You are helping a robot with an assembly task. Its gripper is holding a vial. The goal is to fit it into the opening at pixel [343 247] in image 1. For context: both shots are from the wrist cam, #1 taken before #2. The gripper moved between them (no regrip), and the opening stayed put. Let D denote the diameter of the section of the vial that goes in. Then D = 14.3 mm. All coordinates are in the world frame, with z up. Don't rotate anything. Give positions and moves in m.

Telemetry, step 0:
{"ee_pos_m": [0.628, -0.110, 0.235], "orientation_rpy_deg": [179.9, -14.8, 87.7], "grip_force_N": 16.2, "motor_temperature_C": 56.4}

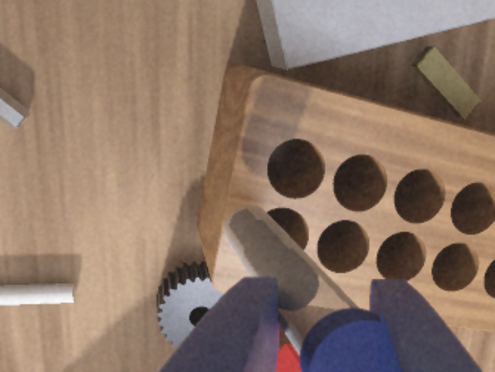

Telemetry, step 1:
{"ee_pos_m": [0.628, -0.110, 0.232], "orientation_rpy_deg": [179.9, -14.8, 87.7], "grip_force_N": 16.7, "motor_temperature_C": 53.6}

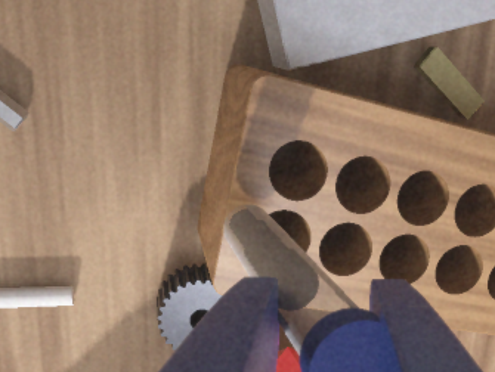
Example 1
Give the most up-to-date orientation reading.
[179.9, -14.8, 87.7]
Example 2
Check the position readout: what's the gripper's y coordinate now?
-0.110
